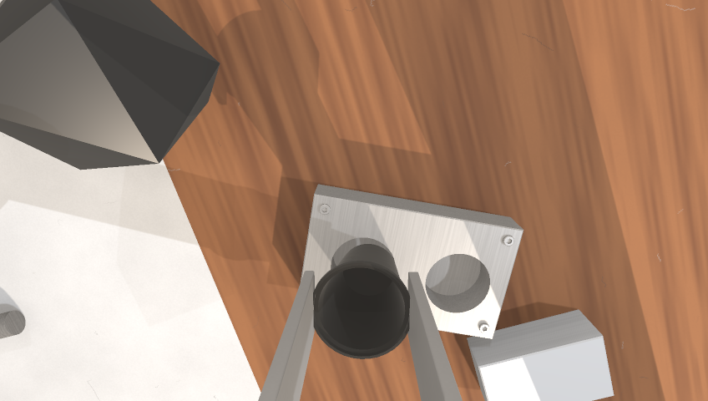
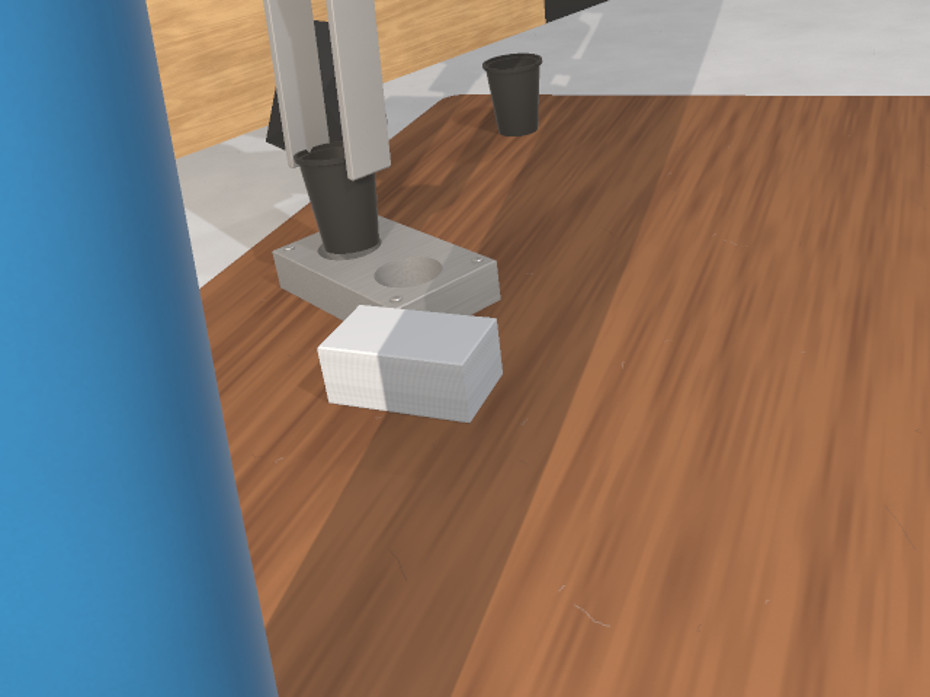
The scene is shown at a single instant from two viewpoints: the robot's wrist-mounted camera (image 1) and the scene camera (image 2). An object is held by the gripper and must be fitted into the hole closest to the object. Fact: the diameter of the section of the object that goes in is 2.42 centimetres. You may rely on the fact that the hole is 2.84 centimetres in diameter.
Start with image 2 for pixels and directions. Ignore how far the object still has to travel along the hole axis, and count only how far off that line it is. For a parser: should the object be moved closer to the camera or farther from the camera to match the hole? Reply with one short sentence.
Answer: It should be moved farther from the camera.
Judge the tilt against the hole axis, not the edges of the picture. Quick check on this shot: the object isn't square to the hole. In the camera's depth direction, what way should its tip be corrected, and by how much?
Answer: Away from the camera, 6°
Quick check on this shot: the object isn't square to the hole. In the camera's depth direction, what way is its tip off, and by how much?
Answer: Toward the camera, 6°
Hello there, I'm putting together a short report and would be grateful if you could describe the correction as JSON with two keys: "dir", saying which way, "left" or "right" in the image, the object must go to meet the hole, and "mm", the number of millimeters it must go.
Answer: {"dir": "left", "mm": 1.1}
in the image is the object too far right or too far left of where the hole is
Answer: too far right
